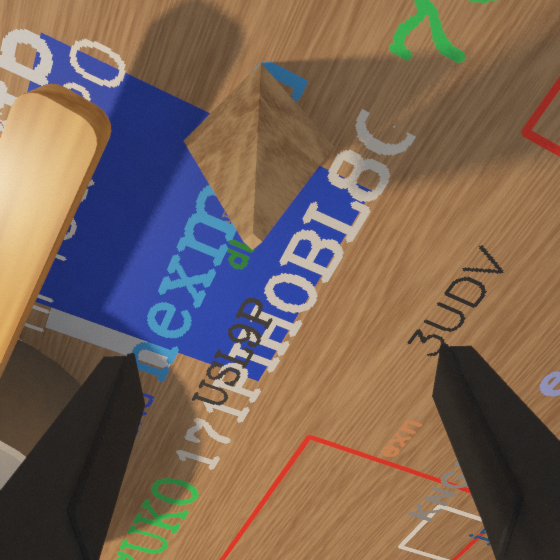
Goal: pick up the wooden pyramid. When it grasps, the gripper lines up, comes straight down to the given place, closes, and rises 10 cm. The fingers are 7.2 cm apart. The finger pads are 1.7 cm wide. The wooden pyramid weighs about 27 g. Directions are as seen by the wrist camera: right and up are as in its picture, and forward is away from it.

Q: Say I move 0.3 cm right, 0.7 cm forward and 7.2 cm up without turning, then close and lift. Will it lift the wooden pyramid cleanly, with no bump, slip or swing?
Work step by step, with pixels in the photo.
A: Open fingertips: [159, 94] and [438, 87]
Their height above the table: 4.9 cm
Way in: clear.
Between the pads: nothing. They close 0.5 cm to the side of it.
Answer: No
